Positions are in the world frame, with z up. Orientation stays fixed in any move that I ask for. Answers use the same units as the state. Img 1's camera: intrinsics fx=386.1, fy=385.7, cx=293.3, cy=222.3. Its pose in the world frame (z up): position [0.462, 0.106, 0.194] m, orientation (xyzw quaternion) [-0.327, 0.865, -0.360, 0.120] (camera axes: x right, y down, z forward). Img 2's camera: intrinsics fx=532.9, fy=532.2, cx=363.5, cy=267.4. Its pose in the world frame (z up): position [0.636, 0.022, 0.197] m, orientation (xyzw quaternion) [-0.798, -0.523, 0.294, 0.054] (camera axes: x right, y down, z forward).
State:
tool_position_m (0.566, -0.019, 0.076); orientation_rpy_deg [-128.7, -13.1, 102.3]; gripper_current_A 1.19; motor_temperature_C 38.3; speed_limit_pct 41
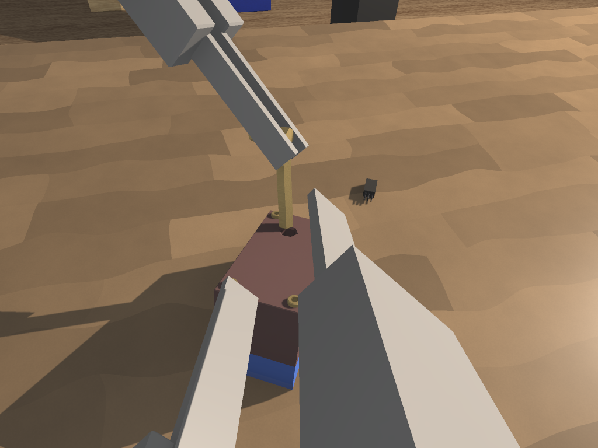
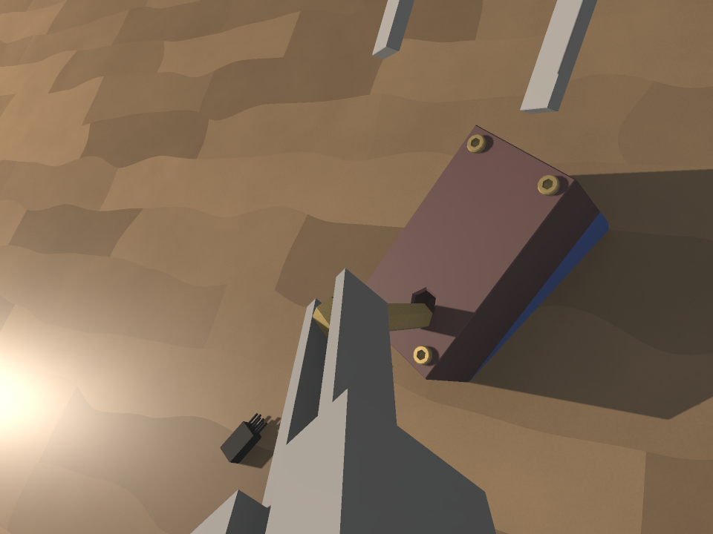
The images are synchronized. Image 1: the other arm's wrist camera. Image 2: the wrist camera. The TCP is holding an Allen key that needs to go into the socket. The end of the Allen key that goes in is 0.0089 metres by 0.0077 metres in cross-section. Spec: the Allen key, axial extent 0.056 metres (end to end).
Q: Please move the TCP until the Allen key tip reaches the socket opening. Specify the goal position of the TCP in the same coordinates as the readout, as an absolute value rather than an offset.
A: (0.562, -0.017, 0.076)
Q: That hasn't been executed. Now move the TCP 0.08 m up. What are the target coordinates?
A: (0.566, -0.019, 0.156)
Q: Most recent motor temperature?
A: 38.3 C
